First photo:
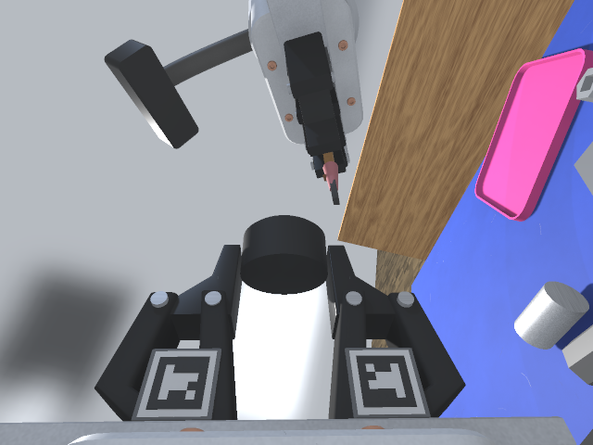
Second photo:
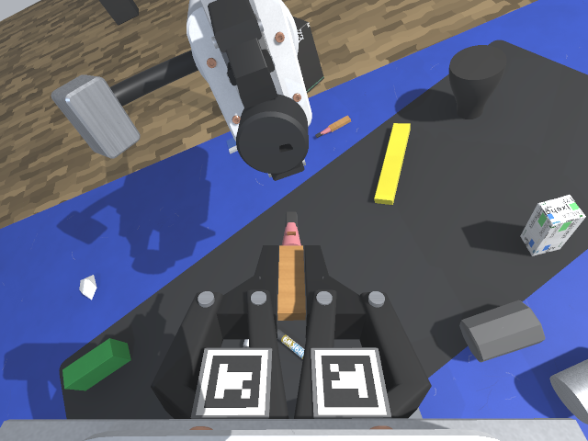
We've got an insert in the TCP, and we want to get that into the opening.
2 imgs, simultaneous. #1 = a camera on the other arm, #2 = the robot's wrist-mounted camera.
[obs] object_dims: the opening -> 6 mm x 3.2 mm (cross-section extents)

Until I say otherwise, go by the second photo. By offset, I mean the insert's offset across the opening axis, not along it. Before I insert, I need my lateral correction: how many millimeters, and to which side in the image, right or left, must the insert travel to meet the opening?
3 mm, left
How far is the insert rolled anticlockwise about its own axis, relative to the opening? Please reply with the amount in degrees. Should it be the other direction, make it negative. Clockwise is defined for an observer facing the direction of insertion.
-16
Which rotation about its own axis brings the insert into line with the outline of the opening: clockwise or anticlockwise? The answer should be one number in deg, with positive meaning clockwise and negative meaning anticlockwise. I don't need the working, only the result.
-16
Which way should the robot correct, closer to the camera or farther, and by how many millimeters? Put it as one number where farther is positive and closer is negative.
-19 mm
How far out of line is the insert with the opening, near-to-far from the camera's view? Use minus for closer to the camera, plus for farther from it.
+19 mm
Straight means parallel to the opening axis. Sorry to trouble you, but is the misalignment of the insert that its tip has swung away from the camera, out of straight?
Yes
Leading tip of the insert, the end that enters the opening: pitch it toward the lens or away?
Toward the lens
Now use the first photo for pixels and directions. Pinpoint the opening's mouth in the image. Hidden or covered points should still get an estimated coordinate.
(289, 244)
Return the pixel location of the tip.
(336, 201)
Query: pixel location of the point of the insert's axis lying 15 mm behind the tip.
(331, 175)
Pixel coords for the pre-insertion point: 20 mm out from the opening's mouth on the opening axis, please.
(289, 203)
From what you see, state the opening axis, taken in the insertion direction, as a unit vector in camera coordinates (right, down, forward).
[0.01, 0.81, -0.59]
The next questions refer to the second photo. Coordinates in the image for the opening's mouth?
(285, 147)
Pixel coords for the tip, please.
(291, 213)
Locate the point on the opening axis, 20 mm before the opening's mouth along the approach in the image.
(284, 178)
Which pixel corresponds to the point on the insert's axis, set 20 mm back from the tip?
(291, 250)
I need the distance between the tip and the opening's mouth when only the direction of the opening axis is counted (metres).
0.019
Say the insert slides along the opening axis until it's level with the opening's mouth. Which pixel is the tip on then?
(291, 183)
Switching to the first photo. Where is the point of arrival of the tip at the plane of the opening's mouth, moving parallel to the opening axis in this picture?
(340, 240)
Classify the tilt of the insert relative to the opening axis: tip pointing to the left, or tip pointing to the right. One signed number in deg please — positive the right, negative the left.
3
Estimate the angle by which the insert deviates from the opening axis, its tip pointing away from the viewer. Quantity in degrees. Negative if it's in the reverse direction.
-1
